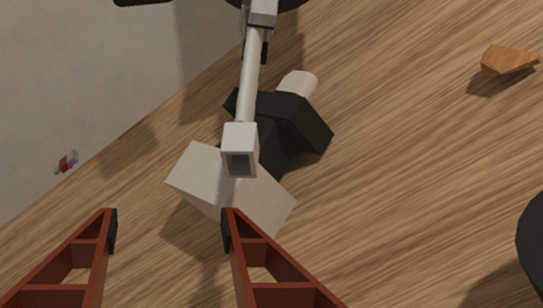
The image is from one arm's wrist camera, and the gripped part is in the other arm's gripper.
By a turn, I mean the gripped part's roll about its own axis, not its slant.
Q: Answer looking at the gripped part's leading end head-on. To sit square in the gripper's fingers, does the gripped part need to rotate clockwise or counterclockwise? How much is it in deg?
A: 13 deg clockwise

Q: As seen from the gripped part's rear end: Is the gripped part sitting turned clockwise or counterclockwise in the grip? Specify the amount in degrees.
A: 13 deg clockwise

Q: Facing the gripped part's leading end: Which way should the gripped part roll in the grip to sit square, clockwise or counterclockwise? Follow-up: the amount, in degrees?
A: 13 deg clockwise

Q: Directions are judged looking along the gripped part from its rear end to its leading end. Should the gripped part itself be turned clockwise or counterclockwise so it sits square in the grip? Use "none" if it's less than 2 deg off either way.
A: counterclockwise
